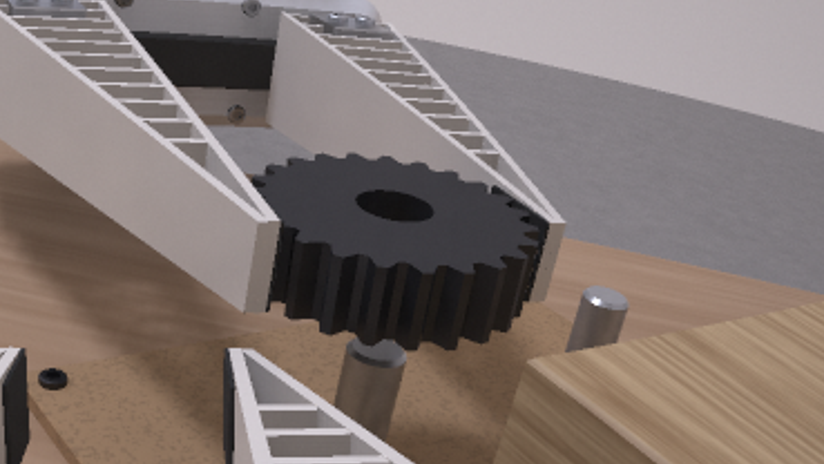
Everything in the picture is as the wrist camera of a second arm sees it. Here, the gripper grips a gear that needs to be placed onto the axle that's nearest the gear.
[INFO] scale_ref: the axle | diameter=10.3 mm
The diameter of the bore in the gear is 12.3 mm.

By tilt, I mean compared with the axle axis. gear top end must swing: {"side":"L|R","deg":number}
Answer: {"side":"R","deg":1.5}
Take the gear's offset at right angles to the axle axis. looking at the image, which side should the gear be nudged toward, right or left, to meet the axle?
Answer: right
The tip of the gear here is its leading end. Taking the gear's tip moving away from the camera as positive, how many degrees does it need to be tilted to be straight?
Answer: -2.6°
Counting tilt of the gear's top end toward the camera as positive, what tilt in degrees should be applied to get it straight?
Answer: -2.6°
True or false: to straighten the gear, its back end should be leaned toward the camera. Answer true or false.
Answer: false
